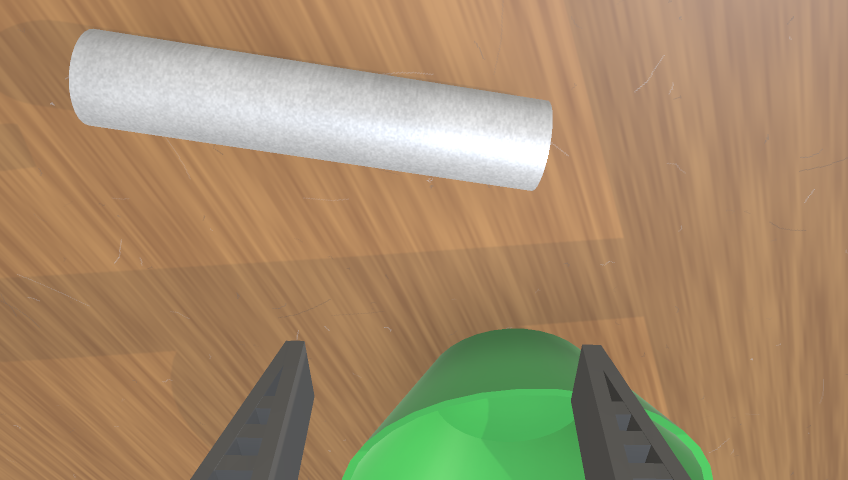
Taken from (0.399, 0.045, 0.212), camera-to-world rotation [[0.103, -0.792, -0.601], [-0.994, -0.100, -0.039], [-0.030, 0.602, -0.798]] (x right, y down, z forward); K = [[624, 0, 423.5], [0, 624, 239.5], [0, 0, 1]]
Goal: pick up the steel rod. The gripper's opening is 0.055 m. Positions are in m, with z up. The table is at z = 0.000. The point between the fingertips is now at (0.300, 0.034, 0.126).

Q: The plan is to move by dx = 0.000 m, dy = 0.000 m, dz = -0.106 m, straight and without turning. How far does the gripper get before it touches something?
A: About 0.094 m

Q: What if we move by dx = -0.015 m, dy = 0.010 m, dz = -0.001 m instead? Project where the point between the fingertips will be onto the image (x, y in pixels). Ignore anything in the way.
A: (391, 409)

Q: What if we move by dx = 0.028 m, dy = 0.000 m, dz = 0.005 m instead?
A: (461, 286)

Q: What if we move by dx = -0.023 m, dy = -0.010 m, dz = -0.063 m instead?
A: (466, 267)

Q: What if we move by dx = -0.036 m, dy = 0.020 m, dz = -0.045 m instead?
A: (362, 328)

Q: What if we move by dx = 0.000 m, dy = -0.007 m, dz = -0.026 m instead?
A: (469, 291)

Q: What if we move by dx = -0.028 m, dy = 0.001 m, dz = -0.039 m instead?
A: (427, 330)

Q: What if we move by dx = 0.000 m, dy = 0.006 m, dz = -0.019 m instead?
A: (415, 305)
